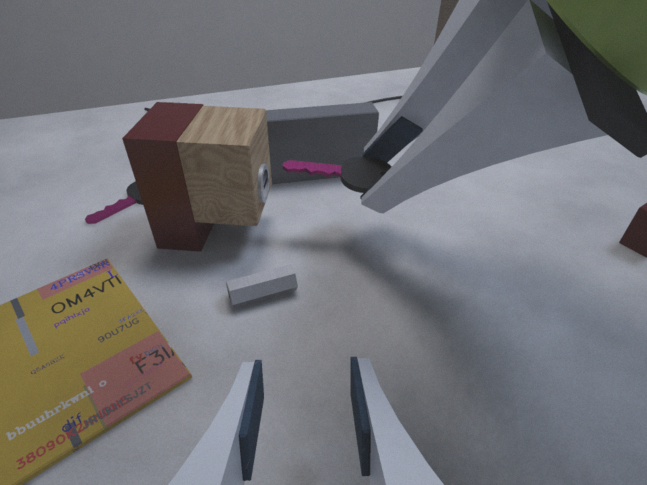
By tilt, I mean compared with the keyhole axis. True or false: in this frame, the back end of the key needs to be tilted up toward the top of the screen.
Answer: True
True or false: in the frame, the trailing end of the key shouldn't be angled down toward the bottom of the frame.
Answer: True
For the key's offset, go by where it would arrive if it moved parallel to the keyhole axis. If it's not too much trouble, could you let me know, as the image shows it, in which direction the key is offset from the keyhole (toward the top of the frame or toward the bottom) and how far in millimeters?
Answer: Toward the top of the frame, 9 mm
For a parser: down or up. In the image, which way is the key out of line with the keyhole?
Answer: up
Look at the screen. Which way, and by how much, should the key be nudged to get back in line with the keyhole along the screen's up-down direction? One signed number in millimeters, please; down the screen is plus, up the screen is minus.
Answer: +9 mm
